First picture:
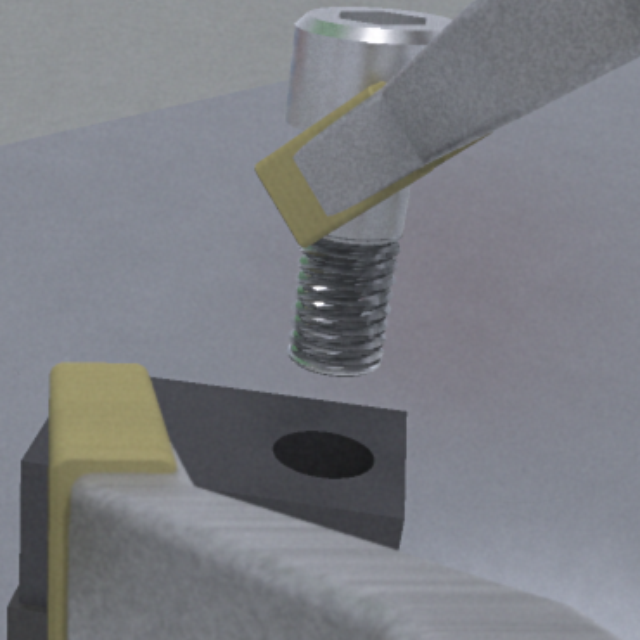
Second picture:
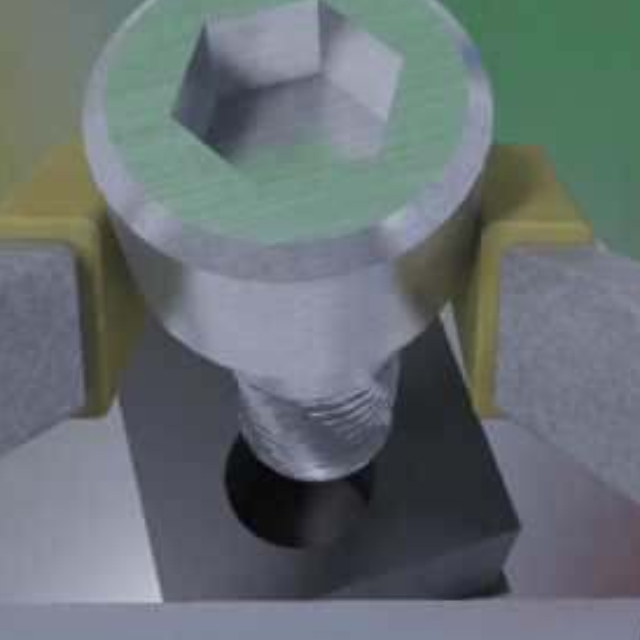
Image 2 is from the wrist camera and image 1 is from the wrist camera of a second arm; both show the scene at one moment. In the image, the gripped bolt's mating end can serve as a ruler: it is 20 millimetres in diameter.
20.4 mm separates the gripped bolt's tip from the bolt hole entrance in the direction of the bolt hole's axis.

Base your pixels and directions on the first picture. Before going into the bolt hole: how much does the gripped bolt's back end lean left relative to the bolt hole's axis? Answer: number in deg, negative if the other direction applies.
0

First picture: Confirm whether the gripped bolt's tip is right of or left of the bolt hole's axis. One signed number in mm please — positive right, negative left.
-0.8

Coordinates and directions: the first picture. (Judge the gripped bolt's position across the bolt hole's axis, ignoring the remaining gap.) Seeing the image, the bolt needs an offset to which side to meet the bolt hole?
The right

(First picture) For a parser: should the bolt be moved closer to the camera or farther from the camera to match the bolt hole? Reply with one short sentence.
It should be moved closer to the camera.

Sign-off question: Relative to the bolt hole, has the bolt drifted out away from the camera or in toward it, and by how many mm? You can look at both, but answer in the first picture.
Out away from the camera, 3.6 mm
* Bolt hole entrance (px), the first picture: (323, 454)
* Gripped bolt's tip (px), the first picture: (333, 358)
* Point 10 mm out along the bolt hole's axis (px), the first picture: (329, 411)
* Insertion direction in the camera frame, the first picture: [-0.04, 0.88, 0.47]
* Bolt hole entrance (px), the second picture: (300, 472)
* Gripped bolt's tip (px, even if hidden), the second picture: (318, 408)
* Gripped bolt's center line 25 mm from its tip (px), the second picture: (310, 325)
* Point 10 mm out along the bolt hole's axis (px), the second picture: (297, 449)
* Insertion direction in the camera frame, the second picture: [-0.04, 0.51, 0.86]
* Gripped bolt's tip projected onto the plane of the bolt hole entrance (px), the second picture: (322, 459)
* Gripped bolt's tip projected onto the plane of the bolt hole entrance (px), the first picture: (320, 446)

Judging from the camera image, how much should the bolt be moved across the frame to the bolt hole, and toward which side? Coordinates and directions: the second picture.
3.4 mm toward the left

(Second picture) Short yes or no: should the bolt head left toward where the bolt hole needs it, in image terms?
Yes

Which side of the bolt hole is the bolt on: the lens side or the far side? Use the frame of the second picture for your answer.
the far side

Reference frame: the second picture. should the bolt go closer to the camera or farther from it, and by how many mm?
closer to the camera, 1.3 mm
